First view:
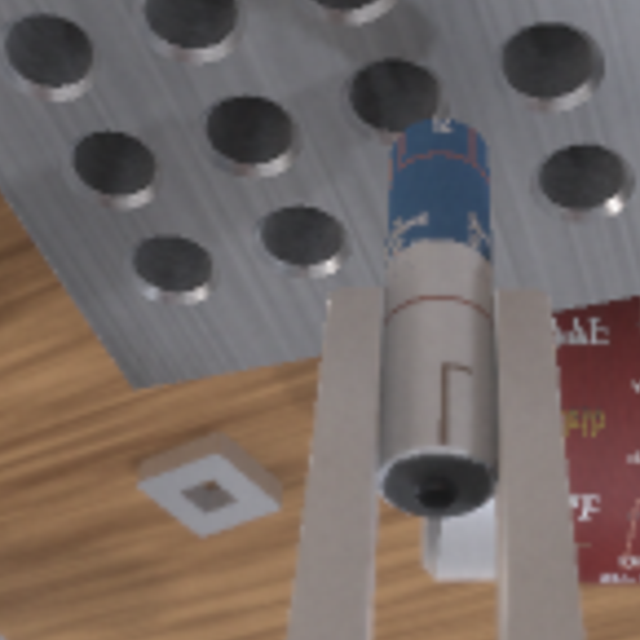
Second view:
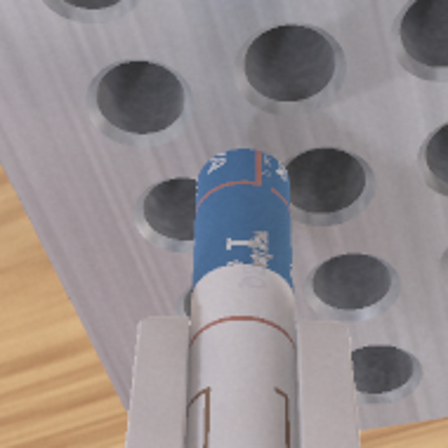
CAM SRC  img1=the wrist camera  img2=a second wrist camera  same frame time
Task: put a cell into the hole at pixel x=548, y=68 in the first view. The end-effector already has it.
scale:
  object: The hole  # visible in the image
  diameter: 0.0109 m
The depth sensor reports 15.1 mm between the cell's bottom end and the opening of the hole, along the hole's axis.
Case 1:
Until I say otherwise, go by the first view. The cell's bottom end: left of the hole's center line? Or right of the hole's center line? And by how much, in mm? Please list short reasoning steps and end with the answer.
Tip at [439, 154], hole at [548, 68]
Gap along the axis ≈ 15.1 mm
Pushed straight in, it lands at [439, 70]
Its miss has a component of 108.5 px left
Scale that way ≈ 8.61 px/mm
Offset = 108.5 / 8.61 = 12.6 mm
Answer: Left, 12.6 mm
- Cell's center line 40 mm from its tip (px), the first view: [437, 450]
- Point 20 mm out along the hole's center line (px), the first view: [559, 181]
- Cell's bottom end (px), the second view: [243, 183]
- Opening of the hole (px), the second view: [140, 104]
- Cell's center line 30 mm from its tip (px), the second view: [241, 381]
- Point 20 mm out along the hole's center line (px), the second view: [129, 212]
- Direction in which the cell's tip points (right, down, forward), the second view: [0.05, -0.72, 0.69]
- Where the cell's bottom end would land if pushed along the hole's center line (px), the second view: [243, 102]
